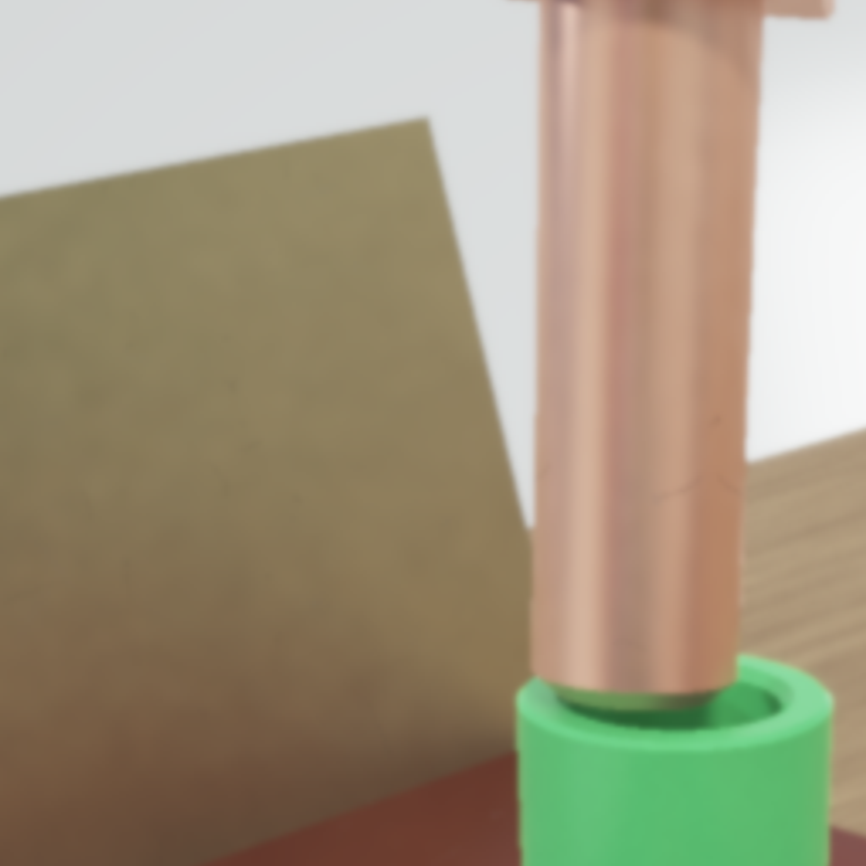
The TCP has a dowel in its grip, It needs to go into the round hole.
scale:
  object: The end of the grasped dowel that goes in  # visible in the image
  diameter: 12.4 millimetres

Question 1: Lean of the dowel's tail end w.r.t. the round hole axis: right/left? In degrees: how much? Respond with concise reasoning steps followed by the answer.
Tip at (635, 693)
30 mm back along its center line: (648, 165)
If it were straight, that would be at (629, 165)
The difference has a component of 18.3 px right
At about 18.18 px/mm, that's 18.3 / 18.18 = 1.0 mm
Its tail end leans asin(1.0 / 30) = 2° that way, so its tip points left
Answer: 2° right

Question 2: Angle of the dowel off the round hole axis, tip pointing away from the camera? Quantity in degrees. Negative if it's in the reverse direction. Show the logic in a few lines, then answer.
If it were straight, the dowel would be seen about 72° from end-on
It's seen about 78° from end-on
Its tail end leans 78 - 72 = 6° farther from the camera, so its tip points closer to the camera
Answer: -6

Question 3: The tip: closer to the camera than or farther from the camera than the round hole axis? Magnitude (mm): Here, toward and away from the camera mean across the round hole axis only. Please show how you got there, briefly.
Tip at (635, 693), round hole at (675, 693)
Gap along the axis ≈ 0.7 mm
Pushed straight in, it lands at (635, 703)
Its miss has a component of 11.1 px closer to the camera
Scale that way ≈ 5.01 px/mm
Offset = 11.1 / 5.01 = 2.2 mm
Answer: 2.2 mm closer

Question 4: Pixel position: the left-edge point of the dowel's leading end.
(553, 689)

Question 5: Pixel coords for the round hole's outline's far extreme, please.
(674, 662)

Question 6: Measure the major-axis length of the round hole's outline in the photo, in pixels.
215

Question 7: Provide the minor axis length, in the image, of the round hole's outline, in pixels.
65

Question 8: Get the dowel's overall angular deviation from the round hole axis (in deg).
6
